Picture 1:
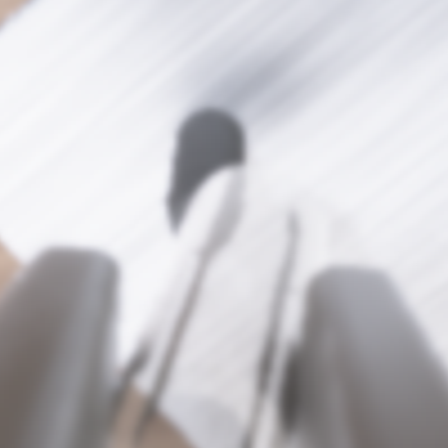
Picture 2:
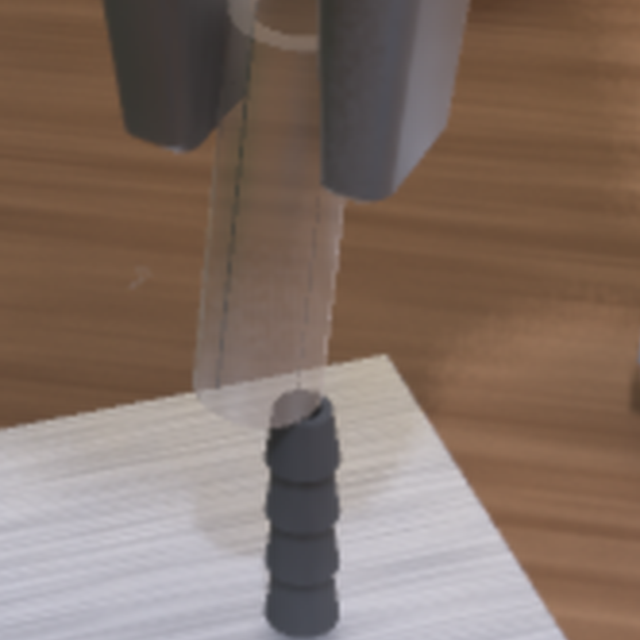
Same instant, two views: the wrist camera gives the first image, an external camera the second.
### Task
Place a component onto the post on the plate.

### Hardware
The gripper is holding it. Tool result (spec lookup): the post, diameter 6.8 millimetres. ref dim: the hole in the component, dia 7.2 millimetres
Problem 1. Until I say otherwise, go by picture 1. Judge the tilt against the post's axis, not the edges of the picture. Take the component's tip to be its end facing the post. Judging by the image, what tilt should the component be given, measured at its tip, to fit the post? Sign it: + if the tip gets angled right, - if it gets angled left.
-5.3°

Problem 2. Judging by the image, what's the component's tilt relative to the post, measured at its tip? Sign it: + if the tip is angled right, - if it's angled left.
5.3°

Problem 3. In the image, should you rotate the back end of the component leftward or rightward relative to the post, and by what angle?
Rightward, 5.3°

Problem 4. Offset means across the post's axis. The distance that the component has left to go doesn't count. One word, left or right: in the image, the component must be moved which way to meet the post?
left

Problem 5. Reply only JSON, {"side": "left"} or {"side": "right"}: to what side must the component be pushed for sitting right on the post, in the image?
{"side": "left"}

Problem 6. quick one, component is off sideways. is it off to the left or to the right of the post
to the right
